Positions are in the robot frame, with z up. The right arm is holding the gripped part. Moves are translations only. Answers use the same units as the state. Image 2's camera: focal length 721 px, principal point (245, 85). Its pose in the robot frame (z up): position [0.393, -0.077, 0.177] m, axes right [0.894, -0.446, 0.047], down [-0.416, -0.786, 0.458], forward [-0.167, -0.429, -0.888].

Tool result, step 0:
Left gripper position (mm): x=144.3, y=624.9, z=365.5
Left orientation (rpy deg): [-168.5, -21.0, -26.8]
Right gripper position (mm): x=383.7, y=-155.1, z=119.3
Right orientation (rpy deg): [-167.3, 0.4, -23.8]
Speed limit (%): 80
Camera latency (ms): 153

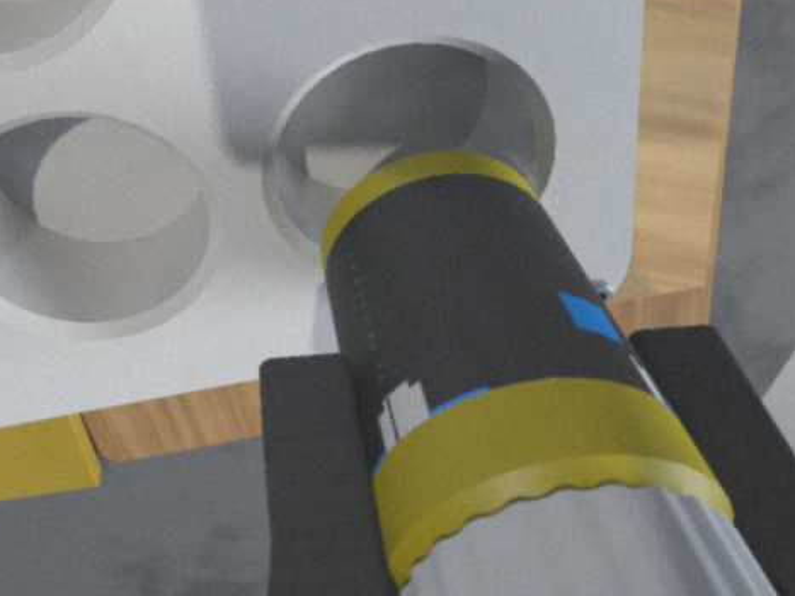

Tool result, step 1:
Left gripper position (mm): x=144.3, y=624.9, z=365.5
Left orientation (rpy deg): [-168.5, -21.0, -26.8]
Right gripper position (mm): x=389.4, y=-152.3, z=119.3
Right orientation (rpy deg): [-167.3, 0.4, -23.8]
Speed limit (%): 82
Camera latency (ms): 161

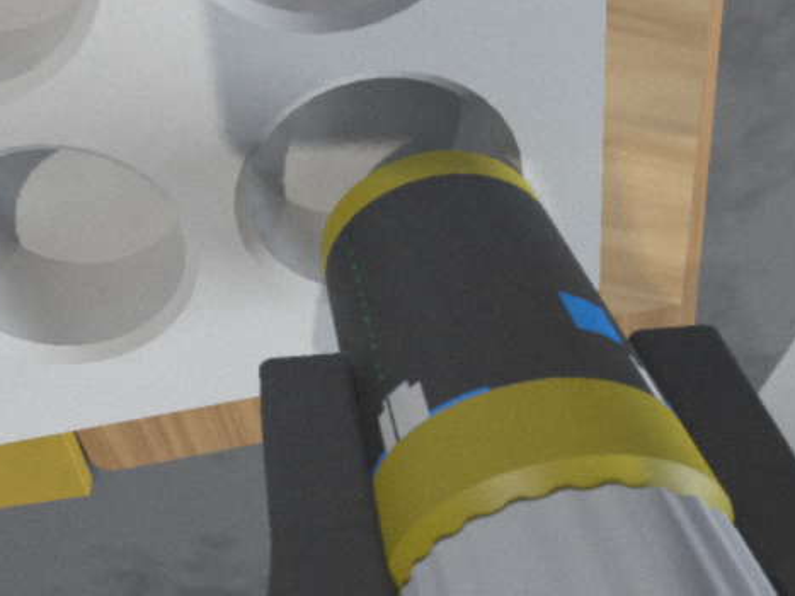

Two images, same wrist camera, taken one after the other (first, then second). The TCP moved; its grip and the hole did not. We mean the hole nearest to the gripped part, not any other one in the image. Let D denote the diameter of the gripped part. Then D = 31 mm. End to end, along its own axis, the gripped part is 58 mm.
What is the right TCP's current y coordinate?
-152.3
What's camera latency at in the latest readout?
161 ms
